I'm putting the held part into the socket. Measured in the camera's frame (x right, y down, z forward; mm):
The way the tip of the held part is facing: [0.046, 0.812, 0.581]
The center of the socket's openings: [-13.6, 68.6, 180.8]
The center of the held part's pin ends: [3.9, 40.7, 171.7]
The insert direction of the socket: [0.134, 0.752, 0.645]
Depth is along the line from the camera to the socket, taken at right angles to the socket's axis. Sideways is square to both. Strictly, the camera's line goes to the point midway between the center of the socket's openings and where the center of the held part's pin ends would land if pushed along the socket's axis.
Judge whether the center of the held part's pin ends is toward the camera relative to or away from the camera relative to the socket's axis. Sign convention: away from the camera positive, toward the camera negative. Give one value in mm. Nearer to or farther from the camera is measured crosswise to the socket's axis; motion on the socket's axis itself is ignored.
6
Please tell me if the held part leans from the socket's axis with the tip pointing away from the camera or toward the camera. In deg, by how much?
toward, 3.6°
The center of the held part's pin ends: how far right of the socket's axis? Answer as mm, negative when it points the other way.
23
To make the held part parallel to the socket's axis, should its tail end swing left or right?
left
